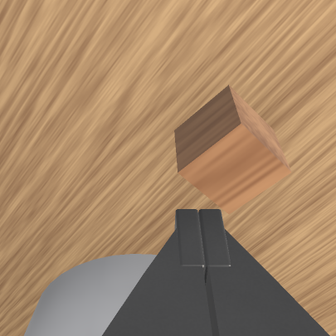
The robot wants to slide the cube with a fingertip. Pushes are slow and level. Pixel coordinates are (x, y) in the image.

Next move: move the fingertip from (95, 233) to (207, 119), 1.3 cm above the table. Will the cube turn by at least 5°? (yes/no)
yes
